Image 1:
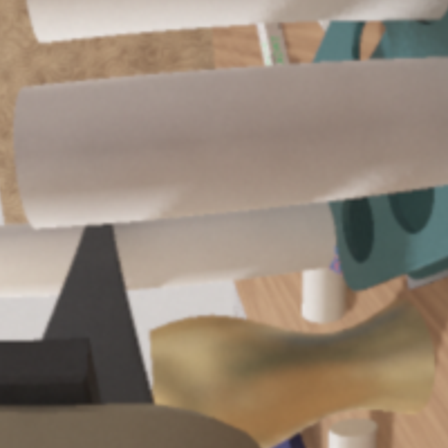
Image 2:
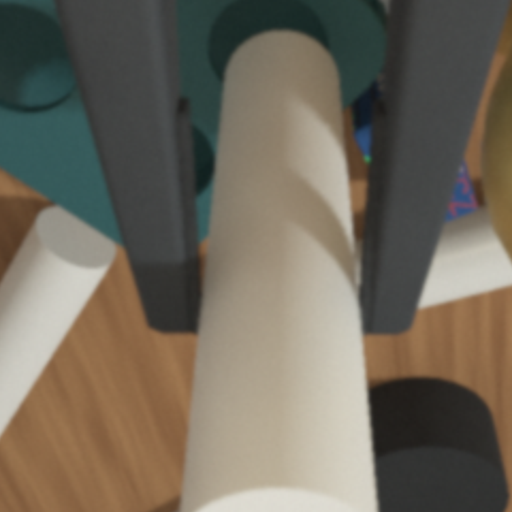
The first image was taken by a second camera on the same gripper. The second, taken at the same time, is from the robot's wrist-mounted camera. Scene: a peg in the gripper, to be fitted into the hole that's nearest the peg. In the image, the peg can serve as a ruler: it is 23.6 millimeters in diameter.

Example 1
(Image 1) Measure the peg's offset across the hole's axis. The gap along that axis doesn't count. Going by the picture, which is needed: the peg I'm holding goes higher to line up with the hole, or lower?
higher

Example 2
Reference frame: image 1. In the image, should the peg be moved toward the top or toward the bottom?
Top

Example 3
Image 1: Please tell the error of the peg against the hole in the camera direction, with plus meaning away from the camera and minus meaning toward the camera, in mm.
+3.2 mm

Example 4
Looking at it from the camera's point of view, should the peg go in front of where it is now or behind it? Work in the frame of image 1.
front

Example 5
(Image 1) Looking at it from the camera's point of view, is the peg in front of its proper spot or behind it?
behind
